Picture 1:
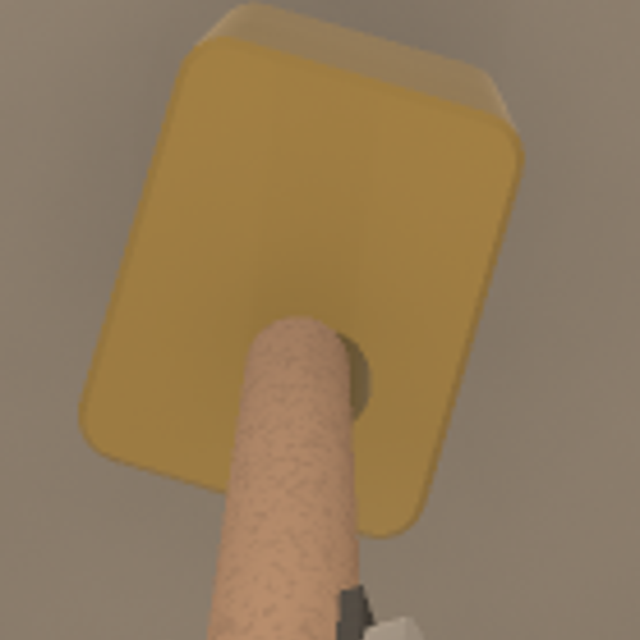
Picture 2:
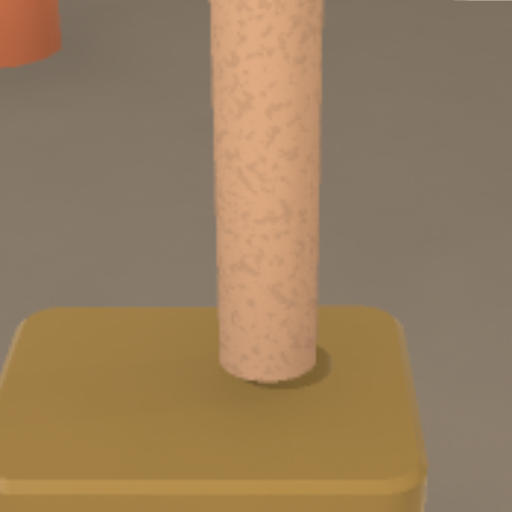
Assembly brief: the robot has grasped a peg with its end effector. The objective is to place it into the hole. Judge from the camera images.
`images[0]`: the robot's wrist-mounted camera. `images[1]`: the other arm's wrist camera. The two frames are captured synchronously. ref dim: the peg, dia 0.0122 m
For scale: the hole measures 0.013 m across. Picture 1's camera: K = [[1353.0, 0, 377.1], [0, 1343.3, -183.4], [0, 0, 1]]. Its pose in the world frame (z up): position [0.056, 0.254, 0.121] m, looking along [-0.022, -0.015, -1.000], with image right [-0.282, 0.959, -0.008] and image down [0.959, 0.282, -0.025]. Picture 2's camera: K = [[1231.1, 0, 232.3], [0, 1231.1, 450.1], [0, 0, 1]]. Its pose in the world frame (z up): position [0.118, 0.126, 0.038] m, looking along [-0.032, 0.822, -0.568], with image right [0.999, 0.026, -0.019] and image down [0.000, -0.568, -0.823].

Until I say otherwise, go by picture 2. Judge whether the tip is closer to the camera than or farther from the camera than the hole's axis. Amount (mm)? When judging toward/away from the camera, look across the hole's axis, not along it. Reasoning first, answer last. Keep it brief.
Picture 2: tip at [268, 358], hole at [282, 363]
Picture 1: tip at [297, 368], hole at [317, 382]
Let g be the gap along the axis, d the offset away from picture 2's camera, and s the offset to the right in picture 2
s ≈ -1.8 mm
In picture 2 it looks 0.6 mm out along the axis: 0.86 g + 0.51 d = 0.6
In picture 1 it looks -2.6 mm across the axis (right is positive): 0.99 d - 0.16 s = -2.6
Solving: g = 2.4 mm, d = -2.9 mm
Final answer: closer, 2.9 mm

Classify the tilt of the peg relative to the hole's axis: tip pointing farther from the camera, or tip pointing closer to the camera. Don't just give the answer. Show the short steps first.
Tip at [268, 358]
30 mm back along its center line: [266, 123]
If it were straight, that would be at [267, 127]
The difference has a component of 4.8 px farther from the camera
At about 3.11 px/mm, that's 4.8 / 3.11 = 1.5 mm
Its back end leans asin(1.5 / 30) = 3° that way, so its tip points closer to the camera
Final answer: closer

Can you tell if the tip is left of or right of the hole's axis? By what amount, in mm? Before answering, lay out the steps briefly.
Tip at [268, 358], hole at [282, 363]
Gap along the axis ≈ 2.4 mm
Pushed straight in, it lands at [268, 374]
Its miss has a component of 14.2 px left
Scale that way ≈ 7.8 px/mm
Offset = 14.2 / 7.8 = 1.8 mm
Final answer: left, 1.8 mm
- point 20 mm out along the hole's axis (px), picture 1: [307, 457]
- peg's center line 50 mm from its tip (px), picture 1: [286, 611]
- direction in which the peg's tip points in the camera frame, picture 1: [-0.04, 0.01, 1.00]
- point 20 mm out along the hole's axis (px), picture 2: [282, 219]
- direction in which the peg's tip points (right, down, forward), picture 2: [0.02, 0.85, 0.53]
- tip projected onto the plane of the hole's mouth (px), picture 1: [298, 360]

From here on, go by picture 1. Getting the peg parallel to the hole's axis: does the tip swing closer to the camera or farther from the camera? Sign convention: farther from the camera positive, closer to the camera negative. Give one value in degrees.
0
